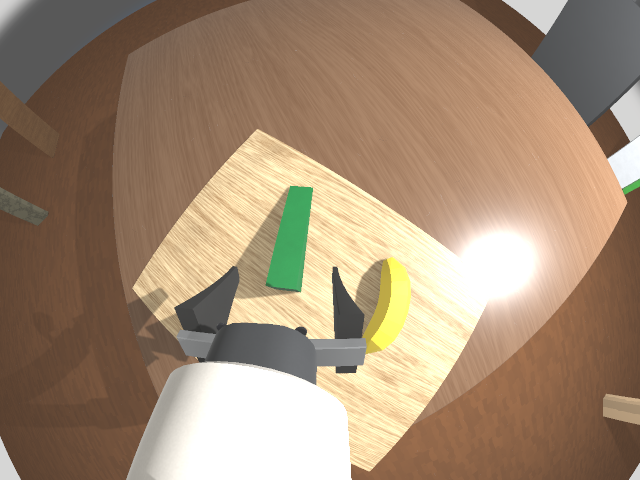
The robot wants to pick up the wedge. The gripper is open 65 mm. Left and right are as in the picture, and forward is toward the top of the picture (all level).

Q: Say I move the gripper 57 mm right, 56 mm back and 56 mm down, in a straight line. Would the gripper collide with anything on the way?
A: No

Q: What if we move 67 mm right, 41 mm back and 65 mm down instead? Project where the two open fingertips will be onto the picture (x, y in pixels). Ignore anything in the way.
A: (331, 326) and (400, 323)

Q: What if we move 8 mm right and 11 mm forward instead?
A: (250, 258) and (344, 258)

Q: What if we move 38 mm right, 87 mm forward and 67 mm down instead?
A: (302, 196) and (365, 196)

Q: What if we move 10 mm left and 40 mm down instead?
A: (242, 278) and (318, 279)
